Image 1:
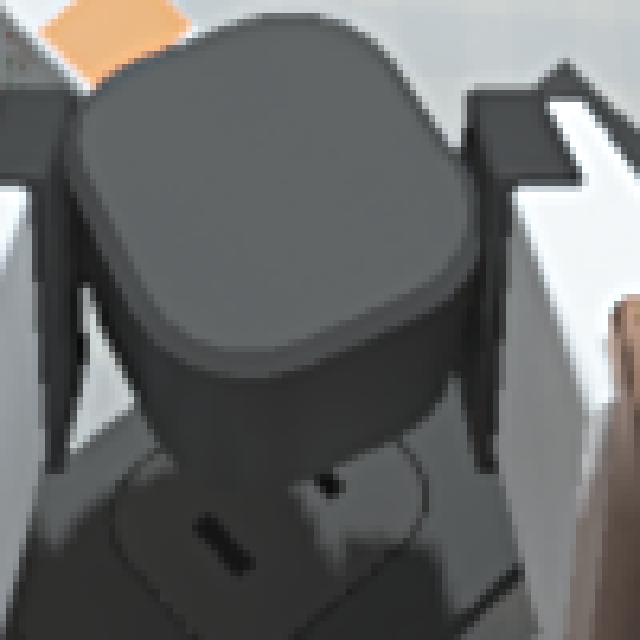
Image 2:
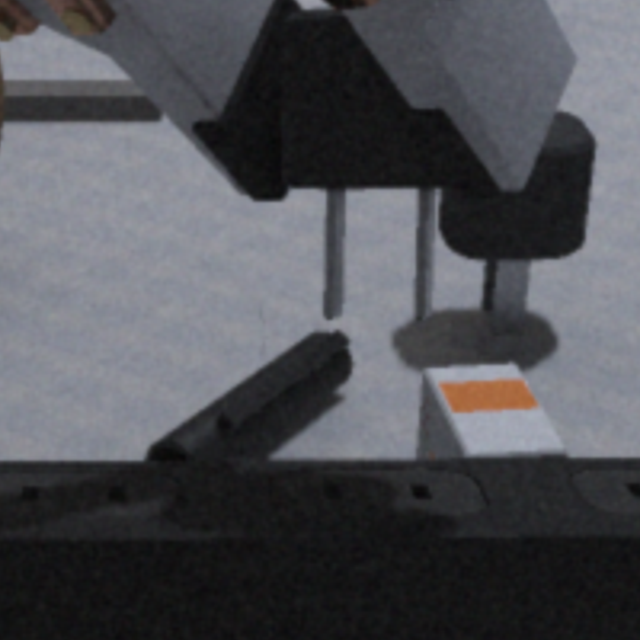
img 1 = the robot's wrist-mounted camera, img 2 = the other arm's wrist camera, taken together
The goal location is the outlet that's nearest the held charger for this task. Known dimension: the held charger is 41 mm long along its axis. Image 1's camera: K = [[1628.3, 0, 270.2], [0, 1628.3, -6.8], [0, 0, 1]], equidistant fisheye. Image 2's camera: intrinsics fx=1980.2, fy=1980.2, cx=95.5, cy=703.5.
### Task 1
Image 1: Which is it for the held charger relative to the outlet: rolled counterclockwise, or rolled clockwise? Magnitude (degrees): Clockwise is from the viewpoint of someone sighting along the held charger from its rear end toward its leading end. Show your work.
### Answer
Across its leading end, its midline runs from (198, 448) to (341, 386)
Matched to the outlet, that would run from (210, 465) to (328, 370)
So it's rolled about 16° clockwise
Answer: clockwise, 16 degrees

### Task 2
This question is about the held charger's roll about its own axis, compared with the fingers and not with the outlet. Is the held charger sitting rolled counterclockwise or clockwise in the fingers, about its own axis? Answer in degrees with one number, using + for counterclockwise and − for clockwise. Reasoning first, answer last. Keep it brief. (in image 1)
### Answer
Across its leading end, its midline runs from (198, 448) to (341, 386)
Square in the fingers, that would run from (191, 417) to (349, 417)
So it's rolled about 26° counterclockwise
Answer: 26

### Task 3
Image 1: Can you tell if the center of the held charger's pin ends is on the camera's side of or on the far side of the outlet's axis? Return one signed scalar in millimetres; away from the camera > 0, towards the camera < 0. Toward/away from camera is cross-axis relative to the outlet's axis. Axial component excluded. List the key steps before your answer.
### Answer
Image 1: leading end at (270, 417), outlet at (269, 506)
Image 2: leading end at (377, 318), outlet at (376, 491)
Let g be the gap along the axis, d the offset away from image 1's camera, and s the offset to the right in image 1
s ≈ -2.9 mm
In image 1 it looks 7.6 mm out along the axis: 0.27 g + 0.96 d + 0.03 s = 7.6
In image 2 it looks 24.2 mm out along the axis: 0.96 g + 0.16 d - 0.23 s = 24.2
Solving: g = 24.3 mm, d = 1.2 mm
Answer: 1.2

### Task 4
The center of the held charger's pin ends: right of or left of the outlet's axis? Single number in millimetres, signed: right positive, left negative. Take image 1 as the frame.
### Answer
-2.9

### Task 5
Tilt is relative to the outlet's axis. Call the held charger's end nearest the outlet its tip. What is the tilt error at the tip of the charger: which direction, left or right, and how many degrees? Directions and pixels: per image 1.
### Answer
Right, 8°

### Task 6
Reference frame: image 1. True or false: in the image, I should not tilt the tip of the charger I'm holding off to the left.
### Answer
False

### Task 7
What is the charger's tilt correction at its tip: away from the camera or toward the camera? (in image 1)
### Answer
The tip needs 5° away from the camera.
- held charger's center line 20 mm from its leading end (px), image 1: (270, 312)
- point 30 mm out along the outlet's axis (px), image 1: (304, 420)
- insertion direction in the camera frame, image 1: [-0.10, 0.54, 0.84]
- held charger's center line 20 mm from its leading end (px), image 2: (381, 171)
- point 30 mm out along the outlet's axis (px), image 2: (384, 282)
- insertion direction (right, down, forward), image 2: [0.02, 0.92, 0.38]
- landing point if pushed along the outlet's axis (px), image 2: (371, 485)
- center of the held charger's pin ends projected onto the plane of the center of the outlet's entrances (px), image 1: (247, 488)
